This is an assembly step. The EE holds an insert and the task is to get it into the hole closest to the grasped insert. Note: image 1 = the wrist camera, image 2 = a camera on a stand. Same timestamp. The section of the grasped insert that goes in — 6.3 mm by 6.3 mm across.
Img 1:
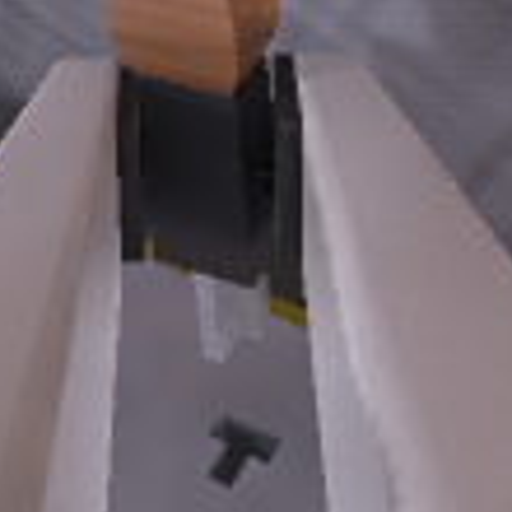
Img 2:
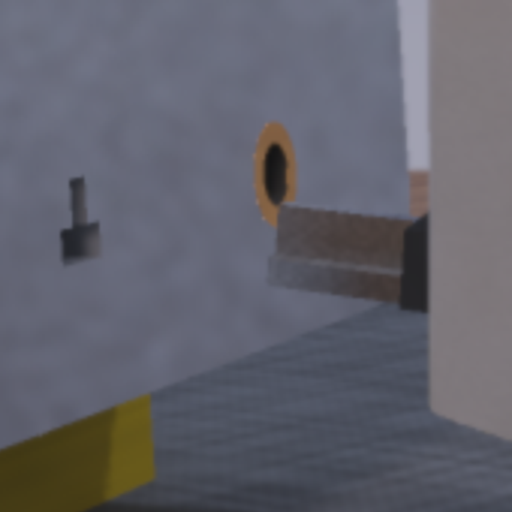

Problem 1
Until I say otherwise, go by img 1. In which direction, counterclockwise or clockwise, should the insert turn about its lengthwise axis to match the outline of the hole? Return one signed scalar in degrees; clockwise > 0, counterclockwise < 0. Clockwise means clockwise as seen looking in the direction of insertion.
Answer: +3
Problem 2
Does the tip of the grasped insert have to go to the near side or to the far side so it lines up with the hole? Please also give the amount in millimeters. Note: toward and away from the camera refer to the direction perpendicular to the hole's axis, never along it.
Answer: 2.5 mm to the near side
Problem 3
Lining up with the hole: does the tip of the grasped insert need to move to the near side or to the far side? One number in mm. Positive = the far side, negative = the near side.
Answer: -2.5
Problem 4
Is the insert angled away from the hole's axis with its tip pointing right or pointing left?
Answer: Right
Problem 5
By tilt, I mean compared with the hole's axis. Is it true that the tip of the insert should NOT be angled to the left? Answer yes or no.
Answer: no
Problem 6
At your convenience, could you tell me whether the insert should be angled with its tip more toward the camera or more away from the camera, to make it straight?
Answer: Away
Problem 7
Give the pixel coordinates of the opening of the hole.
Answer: (235, 453)
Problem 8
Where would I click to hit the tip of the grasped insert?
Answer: (227, 338)
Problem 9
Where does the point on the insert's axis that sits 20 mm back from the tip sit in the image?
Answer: (210, 176)
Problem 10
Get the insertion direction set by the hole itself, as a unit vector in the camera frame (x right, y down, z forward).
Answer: [0.03, 0.74, 0.67]
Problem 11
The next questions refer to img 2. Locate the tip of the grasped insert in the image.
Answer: (278, 240)
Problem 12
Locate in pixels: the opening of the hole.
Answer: (79, 219)
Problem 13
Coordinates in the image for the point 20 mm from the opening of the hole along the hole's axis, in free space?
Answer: (303, 217)
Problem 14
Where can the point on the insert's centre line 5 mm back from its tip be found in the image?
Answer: (340, 248)
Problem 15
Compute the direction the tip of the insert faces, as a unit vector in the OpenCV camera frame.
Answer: [-0.89, -0.09, 0.44]
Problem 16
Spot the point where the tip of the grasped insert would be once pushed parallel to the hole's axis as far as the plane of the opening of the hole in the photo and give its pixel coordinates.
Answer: (89, 240)
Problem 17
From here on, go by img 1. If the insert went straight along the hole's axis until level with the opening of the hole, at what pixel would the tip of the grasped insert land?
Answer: (231, 431)
